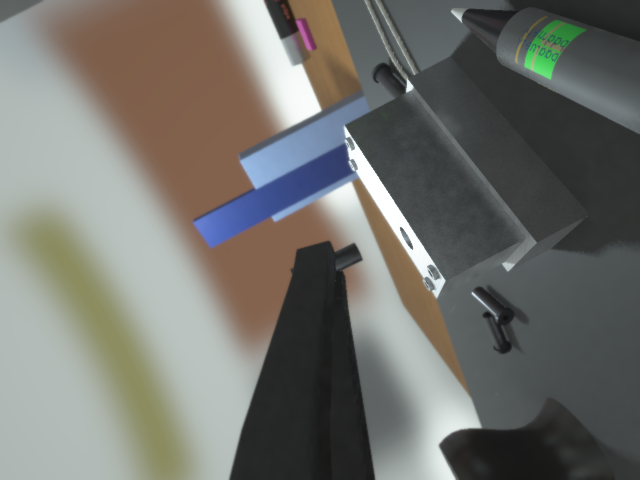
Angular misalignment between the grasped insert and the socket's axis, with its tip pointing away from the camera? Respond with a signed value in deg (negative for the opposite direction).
2

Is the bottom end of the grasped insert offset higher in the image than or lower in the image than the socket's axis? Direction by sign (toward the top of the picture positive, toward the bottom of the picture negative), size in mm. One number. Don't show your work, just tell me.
4.2

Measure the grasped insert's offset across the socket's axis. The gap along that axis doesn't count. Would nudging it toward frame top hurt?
Yes

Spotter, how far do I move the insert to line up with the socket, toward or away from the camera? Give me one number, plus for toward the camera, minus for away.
+5.1 mm

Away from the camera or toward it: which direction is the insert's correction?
Toward the camera.

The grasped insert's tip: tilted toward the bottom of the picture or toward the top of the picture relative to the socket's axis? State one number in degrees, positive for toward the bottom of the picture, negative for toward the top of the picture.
2

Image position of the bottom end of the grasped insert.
(358, 251)

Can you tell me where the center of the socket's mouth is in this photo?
(406, 238)

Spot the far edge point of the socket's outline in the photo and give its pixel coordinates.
(403, 239)

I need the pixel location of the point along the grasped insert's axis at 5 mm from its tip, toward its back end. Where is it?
(347, 256)

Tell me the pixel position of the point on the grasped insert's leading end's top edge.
(353, 242)

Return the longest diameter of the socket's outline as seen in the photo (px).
26 px

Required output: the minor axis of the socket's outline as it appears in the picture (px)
6 px

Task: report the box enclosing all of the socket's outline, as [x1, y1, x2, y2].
[399, 226, 413, 249]

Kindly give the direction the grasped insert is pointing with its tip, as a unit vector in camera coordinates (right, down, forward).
[0.90, -0.43, 0.04]

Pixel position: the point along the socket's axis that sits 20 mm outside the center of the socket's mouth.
(360, 262)

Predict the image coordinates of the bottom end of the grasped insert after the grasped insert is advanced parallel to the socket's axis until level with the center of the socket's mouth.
(398, 230)

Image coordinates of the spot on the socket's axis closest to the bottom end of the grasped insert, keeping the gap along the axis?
(364, 260)
